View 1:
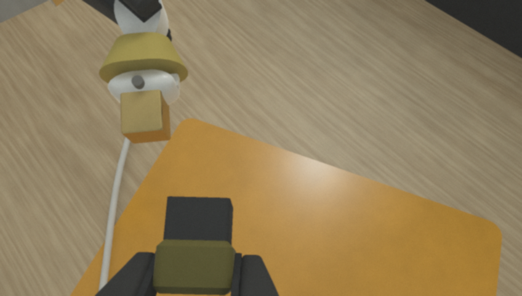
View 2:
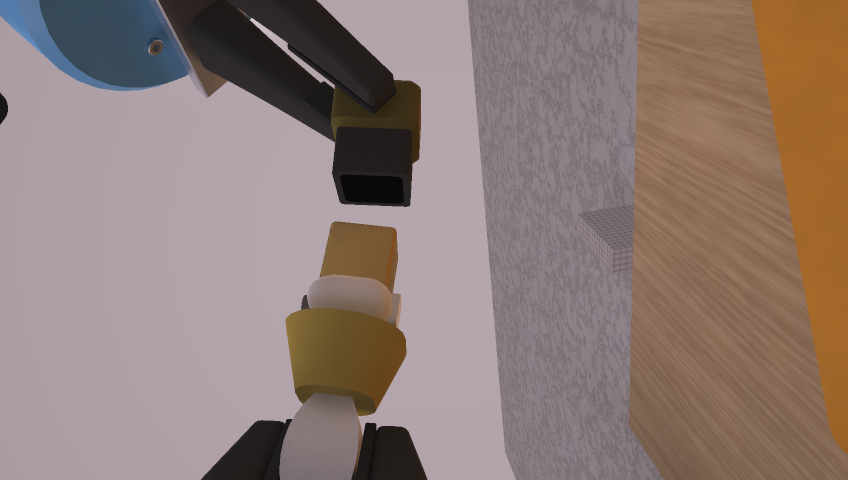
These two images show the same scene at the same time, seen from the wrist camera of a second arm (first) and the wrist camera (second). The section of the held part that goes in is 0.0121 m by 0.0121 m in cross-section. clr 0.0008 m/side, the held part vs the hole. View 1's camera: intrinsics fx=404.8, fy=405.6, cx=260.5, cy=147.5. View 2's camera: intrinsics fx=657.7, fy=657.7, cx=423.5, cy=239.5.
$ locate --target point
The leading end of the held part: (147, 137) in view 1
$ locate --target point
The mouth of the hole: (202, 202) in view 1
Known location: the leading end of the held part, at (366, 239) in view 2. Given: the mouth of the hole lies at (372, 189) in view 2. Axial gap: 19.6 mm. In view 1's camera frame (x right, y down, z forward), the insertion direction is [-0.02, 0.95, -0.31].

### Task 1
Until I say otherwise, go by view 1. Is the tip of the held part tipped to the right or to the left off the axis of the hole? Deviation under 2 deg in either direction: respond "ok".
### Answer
Right
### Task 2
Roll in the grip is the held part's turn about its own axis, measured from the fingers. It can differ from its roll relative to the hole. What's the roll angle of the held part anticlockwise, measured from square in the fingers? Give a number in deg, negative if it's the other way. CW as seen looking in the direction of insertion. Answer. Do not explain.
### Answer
-0.3
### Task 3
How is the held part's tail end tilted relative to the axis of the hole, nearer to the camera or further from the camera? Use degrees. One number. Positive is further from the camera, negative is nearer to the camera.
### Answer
-2.6
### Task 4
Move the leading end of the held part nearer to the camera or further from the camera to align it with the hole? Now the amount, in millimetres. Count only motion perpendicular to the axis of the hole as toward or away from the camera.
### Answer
Nearer, 5 mm
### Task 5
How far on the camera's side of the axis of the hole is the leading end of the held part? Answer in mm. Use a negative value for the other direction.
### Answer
-5
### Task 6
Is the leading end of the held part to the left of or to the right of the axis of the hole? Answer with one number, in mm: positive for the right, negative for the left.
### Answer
-17
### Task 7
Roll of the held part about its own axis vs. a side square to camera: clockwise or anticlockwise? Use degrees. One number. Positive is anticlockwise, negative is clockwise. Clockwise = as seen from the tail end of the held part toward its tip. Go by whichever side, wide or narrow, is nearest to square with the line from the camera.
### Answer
-13.8
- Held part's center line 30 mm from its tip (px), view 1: (143, 46)
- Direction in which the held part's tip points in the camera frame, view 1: [0.10, 0.97, -0.24]
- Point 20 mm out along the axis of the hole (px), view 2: (366, 273)
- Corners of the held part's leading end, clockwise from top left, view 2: (332, 220), (395, 227), (397, 257), (339, 251)
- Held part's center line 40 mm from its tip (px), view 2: (325, 457)
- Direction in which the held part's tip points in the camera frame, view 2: [0.12, -0.86, 0.49]
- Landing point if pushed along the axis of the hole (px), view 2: (373, 149)
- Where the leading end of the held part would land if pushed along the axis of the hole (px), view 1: (139, 202)
